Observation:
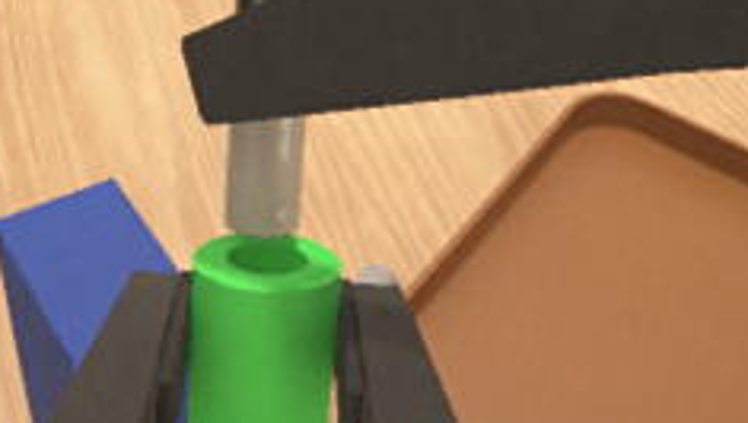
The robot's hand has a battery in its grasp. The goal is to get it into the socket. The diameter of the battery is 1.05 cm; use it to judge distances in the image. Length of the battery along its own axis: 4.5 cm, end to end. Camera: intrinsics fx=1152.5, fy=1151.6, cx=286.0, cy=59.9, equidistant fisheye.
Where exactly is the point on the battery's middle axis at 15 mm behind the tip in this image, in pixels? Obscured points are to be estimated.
[267, 121]
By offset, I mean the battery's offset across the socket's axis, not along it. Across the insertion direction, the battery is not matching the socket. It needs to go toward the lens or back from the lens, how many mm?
Toward the lens, 5 mm.
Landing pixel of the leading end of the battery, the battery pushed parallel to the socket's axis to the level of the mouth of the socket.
[260, 243]
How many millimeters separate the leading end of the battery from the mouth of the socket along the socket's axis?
3 mm
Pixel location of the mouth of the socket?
[267, 258]
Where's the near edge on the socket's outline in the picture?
[266, 274]
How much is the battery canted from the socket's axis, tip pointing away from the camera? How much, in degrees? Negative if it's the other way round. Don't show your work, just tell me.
0.0
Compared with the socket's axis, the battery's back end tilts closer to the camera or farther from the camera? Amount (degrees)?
0.0 degrees
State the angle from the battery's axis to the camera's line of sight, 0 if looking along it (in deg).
68.5 degrees
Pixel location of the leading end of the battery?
[261, 225]
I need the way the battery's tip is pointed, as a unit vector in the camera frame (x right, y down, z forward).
[-0.06, 0.97, 0.23]
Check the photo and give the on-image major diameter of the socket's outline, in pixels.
82 px
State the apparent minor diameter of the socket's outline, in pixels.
32 px
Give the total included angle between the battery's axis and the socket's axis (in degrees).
0.0 degrees
